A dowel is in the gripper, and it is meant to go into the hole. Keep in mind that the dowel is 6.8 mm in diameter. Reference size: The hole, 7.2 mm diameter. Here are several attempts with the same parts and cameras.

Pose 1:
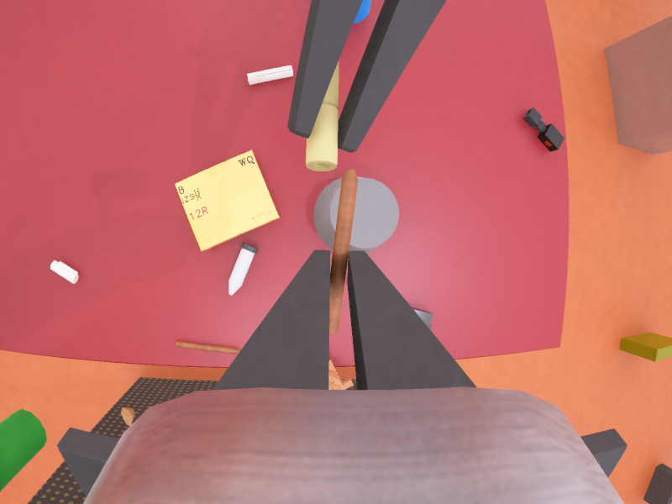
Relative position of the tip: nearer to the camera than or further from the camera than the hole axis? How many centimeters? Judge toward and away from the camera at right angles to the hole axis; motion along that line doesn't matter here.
Further, 0.07 cm
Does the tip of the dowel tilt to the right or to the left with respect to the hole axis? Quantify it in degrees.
Right, 6°
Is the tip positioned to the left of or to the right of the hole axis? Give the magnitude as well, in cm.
Right, 1.24 cm
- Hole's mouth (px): (321, 166)
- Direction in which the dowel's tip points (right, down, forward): [0.12, -0.97, -0.23]

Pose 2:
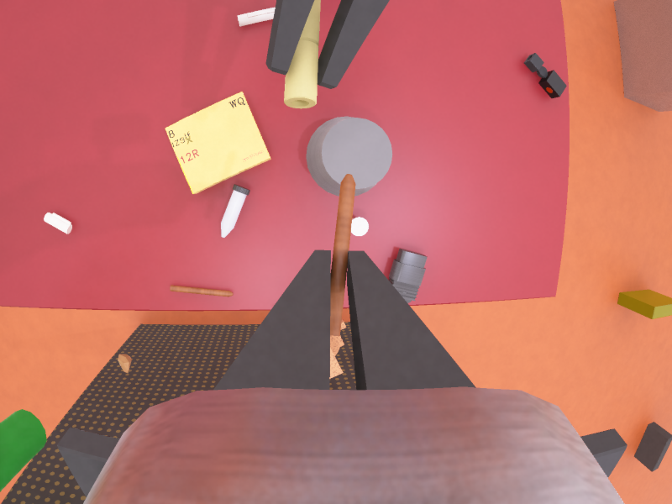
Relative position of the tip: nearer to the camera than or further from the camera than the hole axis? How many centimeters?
Further, 2.64 cm
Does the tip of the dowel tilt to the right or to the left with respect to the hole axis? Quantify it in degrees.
Right, 5°
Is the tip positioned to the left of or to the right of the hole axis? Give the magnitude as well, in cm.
Right, 2.17 cm
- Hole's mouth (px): (300, 103)
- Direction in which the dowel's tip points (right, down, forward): [0.11, -0.98, 0.16]

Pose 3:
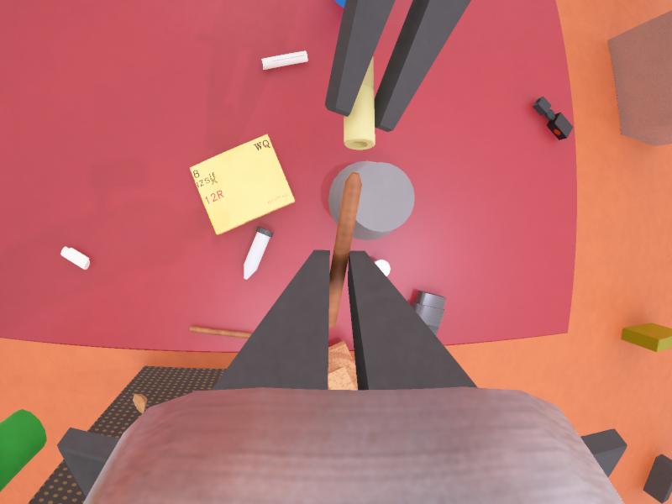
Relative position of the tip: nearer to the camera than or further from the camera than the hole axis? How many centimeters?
Nearer, 0.85 cm
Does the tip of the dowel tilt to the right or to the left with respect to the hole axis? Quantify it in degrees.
Right, 9°
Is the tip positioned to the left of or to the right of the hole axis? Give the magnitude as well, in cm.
Left, 0.16 cm
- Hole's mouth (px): (359, 144)
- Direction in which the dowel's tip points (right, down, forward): [0.15, -0.88, -0.46]

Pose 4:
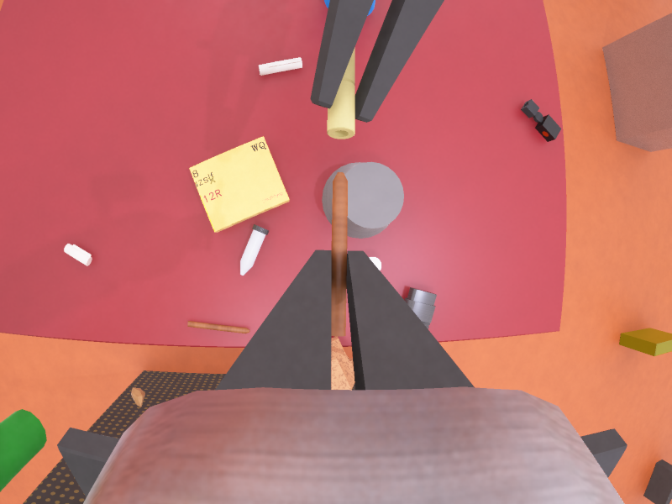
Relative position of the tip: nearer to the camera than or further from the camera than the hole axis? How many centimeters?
0.00 cm
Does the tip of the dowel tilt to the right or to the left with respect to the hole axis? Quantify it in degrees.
0°
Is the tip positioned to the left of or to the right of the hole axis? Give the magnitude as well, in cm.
0.00 cm
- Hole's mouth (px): (341, 133)
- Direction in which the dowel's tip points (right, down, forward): [0.02, -0.99, 0.11]

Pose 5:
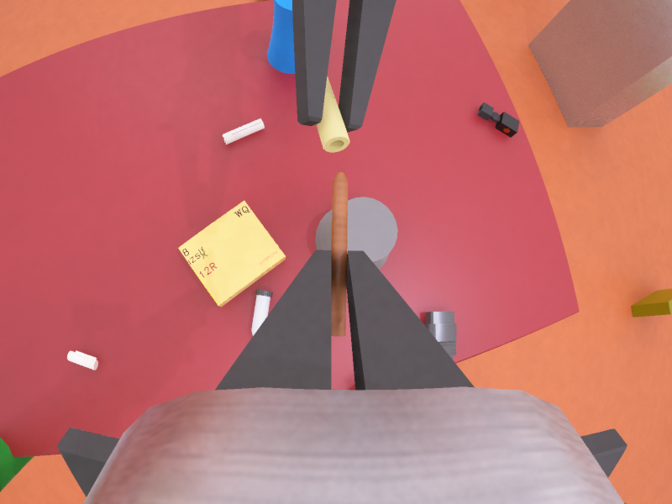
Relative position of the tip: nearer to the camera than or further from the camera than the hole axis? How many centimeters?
Nearer, 0.09 cm
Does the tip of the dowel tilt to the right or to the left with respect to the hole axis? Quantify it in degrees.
Right, 17°
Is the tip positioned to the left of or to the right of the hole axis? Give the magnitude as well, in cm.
Left, 0.21 cm
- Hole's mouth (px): (336, 144)
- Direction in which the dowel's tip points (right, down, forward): [0.02, -0.99, 0.11]

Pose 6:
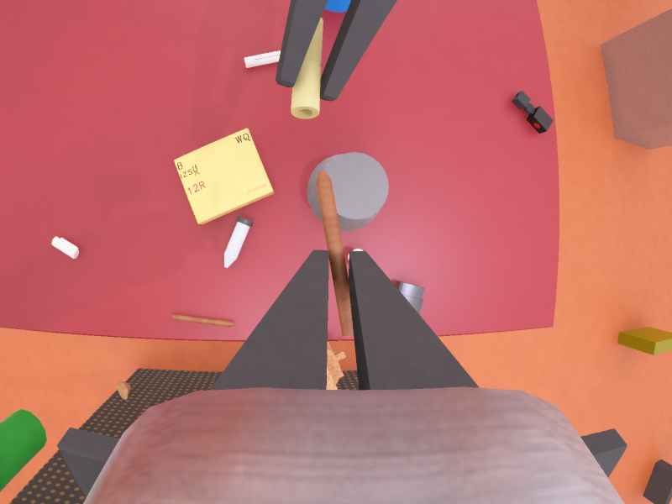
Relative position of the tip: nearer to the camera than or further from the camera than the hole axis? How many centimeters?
Further, 0.24 cm
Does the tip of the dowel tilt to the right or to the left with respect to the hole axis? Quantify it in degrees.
Left, 11°
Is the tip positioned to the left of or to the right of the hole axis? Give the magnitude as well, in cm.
Right, 0.88 cm
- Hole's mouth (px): (305, 112)
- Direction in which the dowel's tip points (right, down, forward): [-0.17, -0.99, 0.01]

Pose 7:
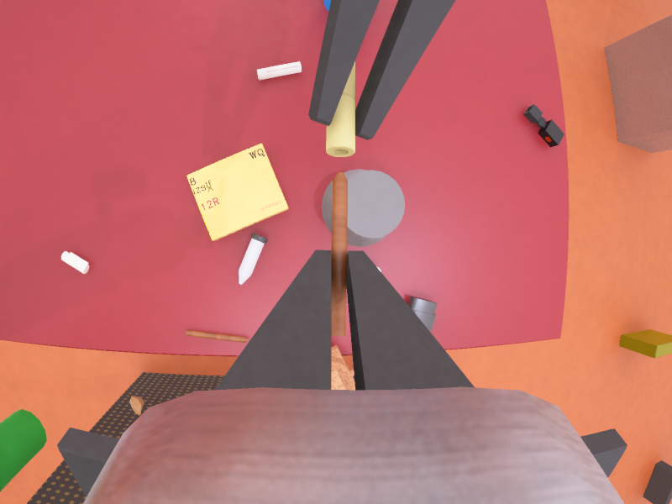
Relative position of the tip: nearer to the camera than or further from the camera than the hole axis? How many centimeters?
Further, 0.45 cm
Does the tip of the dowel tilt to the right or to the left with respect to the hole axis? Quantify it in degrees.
0°
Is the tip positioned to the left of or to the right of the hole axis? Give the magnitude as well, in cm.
Right, 0.01 cm
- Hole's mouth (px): (340, 152)
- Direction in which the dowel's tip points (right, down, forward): [0.02, -0.99, 0.11]

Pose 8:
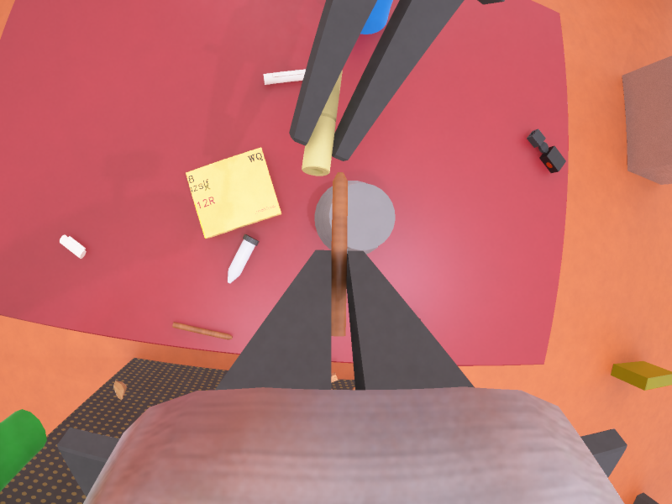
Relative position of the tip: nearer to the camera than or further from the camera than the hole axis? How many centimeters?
Nearer, 0.47 cm
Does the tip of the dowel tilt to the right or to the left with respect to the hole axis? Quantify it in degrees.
Left, 5°
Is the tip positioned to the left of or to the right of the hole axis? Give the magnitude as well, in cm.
Right, 1.14 cm
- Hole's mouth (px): (315, 171)
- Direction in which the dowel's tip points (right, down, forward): [0.02, -0.99, 0.11]
